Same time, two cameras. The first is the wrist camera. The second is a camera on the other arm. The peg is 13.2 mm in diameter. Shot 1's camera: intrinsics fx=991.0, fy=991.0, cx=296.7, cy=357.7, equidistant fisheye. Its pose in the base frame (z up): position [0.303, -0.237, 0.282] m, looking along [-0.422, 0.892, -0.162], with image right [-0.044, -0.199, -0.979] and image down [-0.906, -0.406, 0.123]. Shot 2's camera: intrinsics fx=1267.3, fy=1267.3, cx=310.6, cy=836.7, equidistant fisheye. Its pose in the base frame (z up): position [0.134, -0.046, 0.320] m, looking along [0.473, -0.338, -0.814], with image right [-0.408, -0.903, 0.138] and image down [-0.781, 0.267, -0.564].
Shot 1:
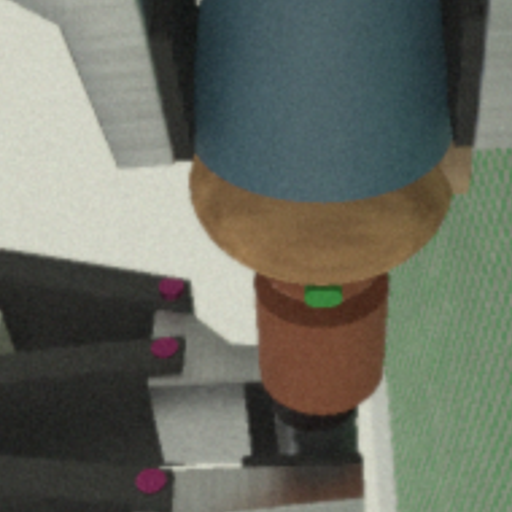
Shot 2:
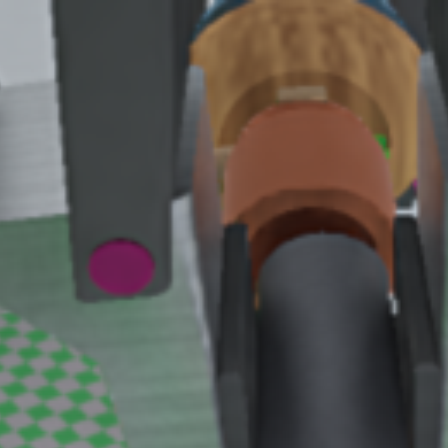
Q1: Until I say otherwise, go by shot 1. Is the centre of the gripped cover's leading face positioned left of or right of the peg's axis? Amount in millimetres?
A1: right, 1 mm

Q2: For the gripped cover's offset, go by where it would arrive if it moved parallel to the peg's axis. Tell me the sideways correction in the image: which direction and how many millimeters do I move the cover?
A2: Left, 1 mm

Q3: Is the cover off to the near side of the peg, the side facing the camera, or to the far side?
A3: far

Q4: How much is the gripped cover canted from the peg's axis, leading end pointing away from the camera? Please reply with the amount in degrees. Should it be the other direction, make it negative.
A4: -0.3

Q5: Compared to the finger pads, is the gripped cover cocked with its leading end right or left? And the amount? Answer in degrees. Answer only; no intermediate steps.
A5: left, 2.4°

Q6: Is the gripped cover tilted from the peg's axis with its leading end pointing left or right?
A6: left
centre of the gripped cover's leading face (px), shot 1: [321, 367]
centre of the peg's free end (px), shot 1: [314, 399]
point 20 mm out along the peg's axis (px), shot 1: [308, 308]
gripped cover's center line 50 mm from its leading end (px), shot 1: [320, 84]
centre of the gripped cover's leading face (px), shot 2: [312, 263]
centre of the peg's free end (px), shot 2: [323, 286]
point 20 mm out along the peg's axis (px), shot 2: [317, 184]
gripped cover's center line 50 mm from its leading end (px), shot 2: [300, 71]
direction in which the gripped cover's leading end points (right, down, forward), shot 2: [0.03, 0.85, -0.52]
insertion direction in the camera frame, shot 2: [0.02, 0.88, -0.48]
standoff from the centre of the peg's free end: 6 mm
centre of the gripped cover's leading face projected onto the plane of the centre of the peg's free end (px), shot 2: [313, 298]
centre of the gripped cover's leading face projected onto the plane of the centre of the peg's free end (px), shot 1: [323, 393]

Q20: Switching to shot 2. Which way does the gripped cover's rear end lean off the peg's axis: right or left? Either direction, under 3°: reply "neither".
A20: neither
